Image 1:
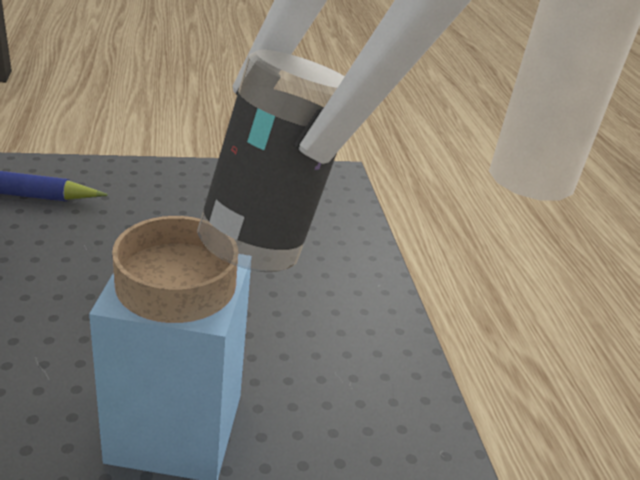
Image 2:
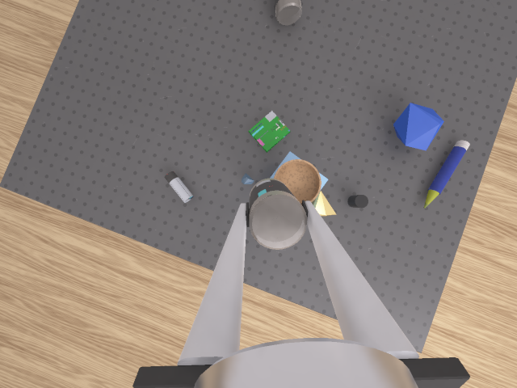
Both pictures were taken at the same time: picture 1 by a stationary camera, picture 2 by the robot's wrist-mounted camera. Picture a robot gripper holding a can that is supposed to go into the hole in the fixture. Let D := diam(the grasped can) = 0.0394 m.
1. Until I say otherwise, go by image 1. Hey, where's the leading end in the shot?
(247, 247)
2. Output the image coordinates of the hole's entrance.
(176, 250)
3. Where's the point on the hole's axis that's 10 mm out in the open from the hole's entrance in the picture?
(176, 230)
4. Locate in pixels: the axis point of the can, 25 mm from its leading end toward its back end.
(266, 188)
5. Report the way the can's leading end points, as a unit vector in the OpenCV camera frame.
[-0.32, 0.86, 0.39]
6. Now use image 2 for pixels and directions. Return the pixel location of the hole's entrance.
(297, 182)
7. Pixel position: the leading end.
(269, 197)
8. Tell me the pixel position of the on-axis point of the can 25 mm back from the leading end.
(272, 204)
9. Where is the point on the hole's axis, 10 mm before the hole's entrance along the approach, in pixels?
(299, 181)
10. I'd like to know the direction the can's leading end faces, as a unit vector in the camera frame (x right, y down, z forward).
[-0.04, -0.23, 0.97]
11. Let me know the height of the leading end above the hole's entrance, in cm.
1.80
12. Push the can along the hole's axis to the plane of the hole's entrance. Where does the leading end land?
(268, 198)
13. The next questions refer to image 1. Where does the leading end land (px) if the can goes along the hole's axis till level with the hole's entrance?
(244, 284)
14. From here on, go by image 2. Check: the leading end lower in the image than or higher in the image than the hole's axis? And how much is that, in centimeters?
1.63 cm lower
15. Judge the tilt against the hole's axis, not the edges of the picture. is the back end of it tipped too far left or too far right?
right
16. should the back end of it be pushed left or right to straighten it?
left
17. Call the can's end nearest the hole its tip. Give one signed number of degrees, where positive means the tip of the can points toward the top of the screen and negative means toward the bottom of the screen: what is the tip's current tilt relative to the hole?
16
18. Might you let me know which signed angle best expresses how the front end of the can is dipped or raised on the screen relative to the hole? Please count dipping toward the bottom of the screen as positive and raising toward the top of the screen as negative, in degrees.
-16°
